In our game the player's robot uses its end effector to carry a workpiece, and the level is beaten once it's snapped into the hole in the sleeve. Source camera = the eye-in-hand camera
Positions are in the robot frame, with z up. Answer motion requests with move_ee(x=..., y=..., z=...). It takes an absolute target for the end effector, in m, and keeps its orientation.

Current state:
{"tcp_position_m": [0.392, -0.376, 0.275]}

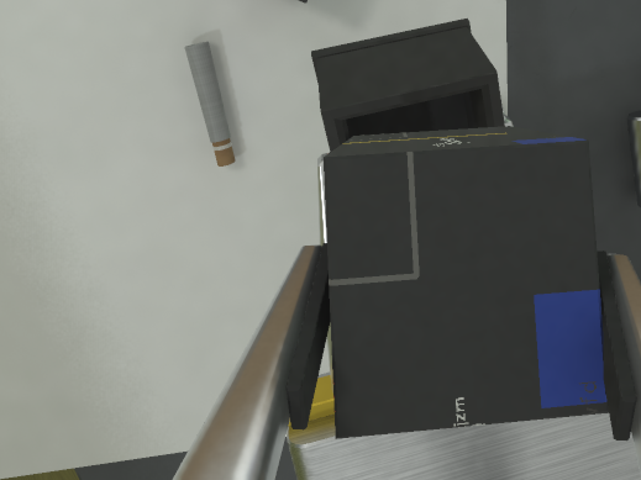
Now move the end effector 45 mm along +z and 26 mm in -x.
move_ee(x=0.366, y=-0.376, z=0.320)
